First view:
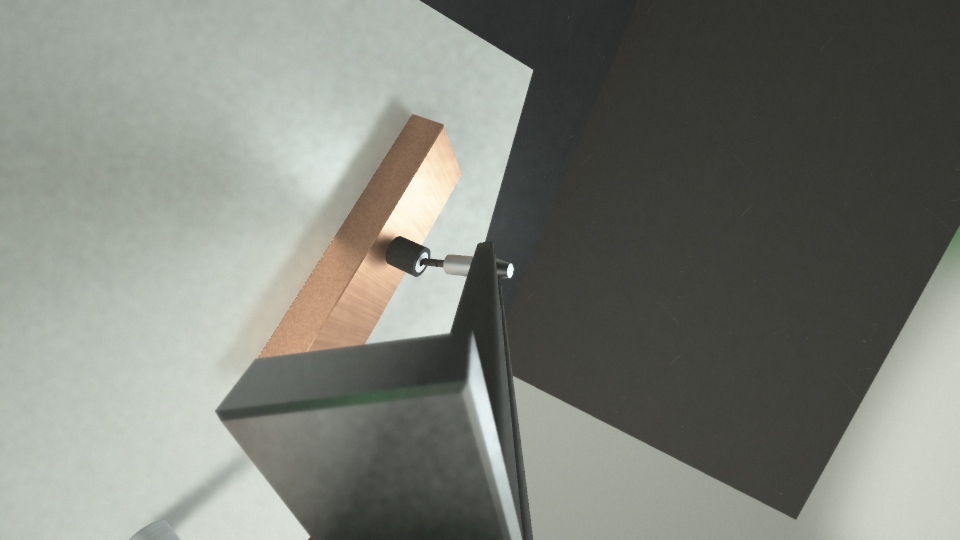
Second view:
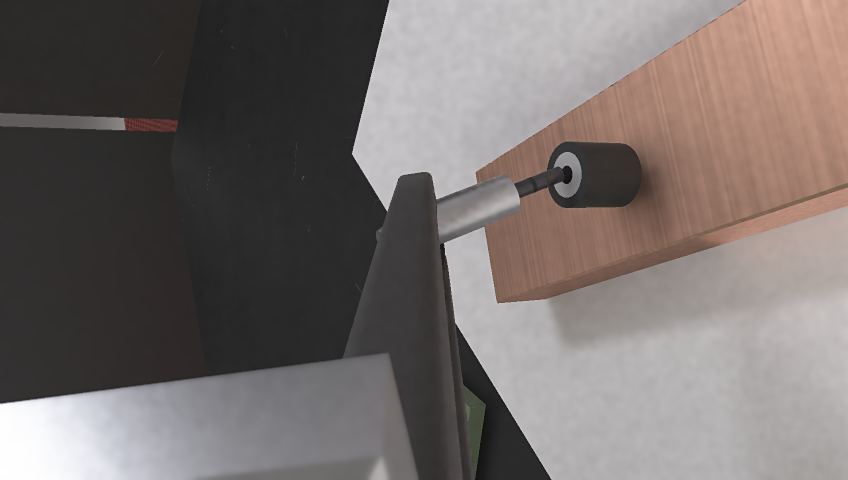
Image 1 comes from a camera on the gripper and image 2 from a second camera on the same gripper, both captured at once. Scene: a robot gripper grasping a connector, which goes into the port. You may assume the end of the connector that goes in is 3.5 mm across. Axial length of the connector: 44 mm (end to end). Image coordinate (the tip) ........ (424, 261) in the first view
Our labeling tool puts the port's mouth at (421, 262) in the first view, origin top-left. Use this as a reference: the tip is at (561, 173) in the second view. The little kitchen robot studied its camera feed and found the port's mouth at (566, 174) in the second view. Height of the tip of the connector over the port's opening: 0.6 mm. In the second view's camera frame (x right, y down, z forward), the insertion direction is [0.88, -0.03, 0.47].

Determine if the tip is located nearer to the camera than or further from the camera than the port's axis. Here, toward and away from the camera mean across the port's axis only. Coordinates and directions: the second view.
Further
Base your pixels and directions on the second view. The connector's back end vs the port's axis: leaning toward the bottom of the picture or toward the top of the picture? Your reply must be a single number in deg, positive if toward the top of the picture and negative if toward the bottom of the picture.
-19
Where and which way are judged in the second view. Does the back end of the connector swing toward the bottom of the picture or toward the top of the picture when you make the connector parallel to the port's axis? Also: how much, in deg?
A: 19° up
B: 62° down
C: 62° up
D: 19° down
A
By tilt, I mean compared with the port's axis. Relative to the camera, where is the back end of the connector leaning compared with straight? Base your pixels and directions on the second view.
Away from the camera
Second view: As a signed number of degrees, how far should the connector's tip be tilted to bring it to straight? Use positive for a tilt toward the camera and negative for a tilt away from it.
-6°
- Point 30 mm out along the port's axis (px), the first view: (478, 288)
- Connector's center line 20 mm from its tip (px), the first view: (460, 265)
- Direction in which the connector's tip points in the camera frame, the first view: [-0.88, -0.10, 0.46]
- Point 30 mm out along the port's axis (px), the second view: (449, 173)
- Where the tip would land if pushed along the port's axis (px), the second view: (563, 173)
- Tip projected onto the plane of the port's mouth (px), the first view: (423, 261)
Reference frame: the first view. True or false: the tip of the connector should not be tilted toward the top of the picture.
False
